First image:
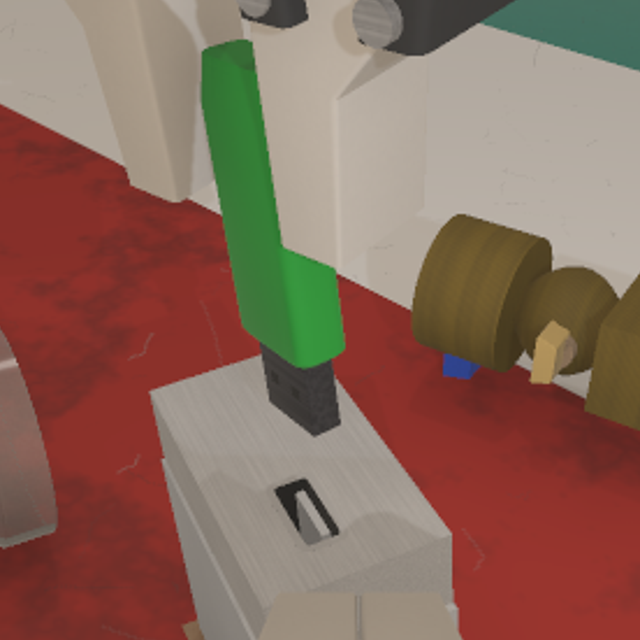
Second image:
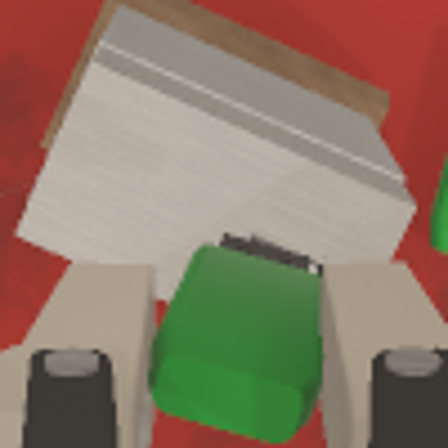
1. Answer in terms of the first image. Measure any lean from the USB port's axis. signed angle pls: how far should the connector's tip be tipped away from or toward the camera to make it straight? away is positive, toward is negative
+7°
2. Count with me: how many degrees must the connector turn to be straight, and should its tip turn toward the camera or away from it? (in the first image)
7 degrees, away from the camera.
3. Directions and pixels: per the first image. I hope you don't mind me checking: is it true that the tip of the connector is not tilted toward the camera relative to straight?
No
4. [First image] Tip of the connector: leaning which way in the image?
Right
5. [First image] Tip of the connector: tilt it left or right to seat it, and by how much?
Left by 2°
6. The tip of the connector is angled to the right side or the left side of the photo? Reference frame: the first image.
It is angled to the right side.
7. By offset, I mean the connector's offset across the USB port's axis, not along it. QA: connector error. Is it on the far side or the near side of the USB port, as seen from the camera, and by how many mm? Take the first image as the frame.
Far side, 6.3 mm
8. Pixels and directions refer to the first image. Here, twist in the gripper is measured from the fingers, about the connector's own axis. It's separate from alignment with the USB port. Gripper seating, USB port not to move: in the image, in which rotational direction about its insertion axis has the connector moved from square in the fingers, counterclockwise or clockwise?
Clockwise
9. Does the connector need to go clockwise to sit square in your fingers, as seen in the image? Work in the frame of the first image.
No
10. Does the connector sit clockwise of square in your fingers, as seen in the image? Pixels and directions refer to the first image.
Yes
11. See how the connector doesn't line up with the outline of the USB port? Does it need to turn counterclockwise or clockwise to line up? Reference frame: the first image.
clockwise
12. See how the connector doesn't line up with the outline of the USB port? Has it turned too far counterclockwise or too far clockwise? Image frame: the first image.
counterclockwise
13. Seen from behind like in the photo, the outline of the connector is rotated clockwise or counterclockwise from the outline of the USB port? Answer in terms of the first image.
counterclockwise
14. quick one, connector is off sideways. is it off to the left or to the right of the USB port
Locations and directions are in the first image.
to the right
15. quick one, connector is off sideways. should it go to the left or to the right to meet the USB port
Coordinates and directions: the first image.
to the left
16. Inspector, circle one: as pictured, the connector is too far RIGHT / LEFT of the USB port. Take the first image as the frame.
Right
